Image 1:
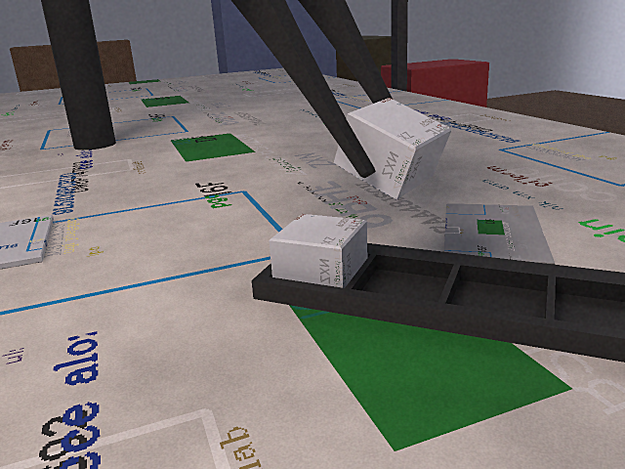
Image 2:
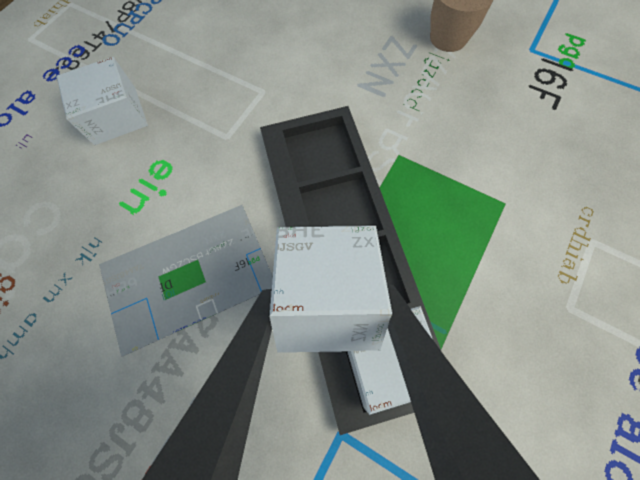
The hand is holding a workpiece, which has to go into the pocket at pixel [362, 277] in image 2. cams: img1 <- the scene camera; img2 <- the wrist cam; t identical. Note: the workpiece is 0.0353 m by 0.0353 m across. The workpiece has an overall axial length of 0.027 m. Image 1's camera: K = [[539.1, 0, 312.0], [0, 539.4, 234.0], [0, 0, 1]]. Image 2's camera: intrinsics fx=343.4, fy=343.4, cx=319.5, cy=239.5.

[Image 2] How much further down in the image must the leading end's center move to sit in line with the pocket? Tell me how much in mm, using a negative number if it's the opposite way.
-22.0
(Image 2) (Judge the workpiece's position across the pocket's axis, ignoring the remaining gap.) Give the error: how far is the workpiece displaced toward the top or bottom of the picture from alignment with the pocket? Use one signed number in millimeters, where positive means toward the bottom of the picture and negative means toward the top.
+22.0 mm
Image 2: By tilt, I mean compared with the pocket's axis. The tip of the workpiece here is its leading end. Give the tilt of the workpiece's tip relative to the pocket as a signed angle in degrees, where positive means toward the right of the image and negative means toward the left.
-2°
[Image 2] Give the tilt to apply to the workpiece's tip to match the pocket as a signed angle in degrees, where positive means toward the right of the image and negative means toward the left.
+2°
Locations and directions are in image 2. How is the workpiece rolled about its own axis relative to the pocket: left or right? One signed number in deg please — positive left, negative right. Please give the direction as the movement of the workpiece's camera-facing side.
14
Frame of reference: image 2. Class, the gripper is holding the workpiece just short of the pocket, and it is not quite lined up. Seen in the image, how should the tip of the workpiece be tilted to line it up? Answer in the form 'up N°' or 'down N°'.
up 22°
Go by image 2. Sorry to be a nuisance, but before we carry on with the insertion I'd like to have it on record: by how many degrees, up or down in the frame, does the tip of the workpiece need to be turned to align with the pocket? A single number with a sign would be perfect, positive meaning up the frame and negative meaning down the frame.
+22°
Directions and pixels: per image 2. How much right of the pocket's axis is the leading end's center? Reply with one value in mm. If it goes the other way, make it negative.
-18.2
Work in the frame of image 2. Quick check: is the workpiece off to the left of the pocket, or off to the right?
It's off to the left.
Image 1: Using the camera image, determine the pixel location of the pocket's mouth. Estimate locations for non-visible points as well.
[404, 276]
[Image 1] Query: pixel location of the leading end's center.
[383, 171]
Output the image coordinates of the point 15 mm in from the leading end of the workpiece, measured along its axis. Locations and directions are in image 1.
[393, 143]
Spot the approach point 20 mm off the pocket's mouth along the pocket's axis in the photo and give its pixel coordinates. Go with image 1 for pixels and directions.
[404, 235]
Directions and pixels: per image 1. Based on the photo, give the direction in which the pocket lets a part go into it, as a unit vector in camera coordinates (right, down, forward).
[0.05, 0.92, 0.38]
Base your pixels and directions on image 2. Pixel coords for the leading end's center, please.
[326, 307]
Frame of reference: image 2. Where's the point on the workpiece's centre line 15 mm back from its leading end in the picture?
[327, 285]
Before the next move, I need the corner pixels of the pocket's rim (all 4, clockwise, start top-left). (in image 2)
[317, 253], [385, 234], [410, 302], [337, 323]
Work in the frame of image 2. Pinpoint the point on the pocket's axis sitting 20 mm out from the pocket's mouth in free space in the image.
[366, 266]
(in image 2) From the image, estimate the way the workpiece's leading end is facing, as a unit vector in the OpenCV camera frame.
[-0.01, 0.67, 0.75]
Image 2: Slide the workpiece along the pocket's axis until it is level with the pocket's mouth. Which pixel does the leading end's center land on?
[327, 321]
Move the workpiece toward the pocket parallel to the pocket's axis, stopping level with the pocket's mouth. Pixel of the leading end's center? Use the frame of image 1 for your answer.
[383, 251]
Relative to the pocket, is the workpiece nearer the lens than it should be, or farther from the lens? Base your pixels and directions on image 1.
Farther
